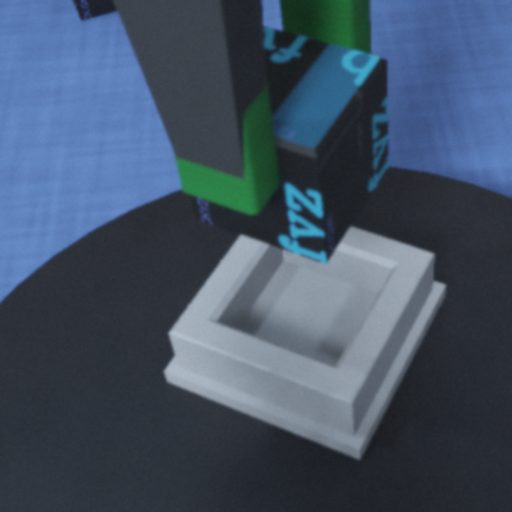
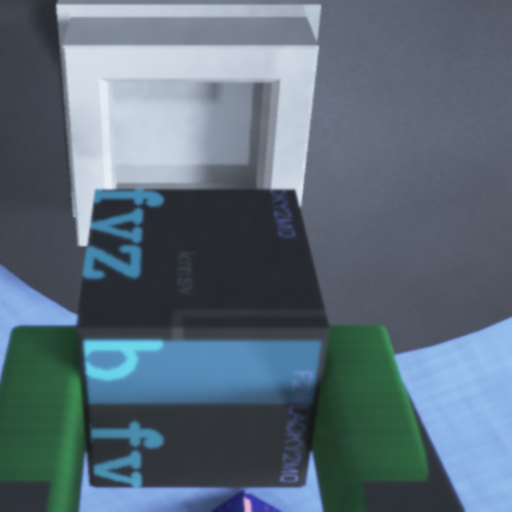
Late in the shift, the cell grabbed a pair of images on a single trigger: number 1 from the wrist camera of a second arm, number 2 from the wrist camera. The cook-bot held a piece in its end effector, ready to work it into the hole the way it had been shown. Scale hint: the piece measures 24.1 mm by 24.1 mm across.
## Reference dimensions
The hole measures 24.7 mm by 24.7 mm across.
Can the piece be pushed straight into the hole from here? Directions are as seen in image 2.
Yes. It's lined up and straight, so guide it straight in.
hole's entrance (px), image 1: (305, 290)
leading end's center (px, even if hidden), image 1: (295, 196)
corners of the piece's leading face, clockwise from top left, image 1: (269, 136), (382, 172), (324, 262), (203, 221)
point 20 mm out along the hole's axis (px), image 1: (297, 219)
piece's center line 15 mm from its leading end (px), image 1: (287, 130)
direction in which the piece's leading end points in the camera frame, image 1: [0.02, 0.67, 0.74]
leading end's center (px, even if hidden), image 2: (193, 261)
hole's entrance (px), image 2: (188, 155)
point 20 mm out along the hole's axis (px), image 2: (192, 234)
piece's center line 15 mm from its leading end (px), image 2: (197, 348)
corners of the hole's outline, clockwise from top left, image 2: (106, 85), (272, 85), (262, 218), (112, 218)
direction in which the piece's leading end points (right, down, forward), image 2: [0.00, -0.53, 0.85]
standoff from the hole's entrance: 26 mm
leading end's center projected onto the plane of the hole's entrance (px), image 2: (188, 154)
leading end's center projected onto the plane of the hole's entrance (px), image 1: (305, 290)
